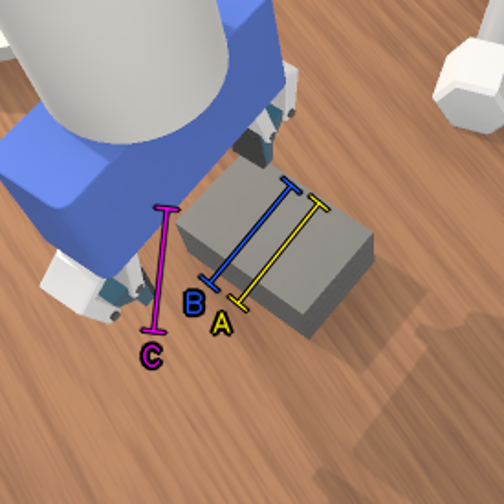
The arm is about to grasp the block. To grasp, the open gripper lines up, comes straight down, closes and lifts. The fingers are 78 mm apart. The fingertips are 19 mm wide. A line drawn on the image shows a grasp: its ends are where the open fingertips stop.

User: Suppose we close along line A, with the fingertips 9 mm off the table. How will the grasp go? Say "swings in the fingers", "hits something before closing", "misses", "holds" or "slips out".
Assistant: holds
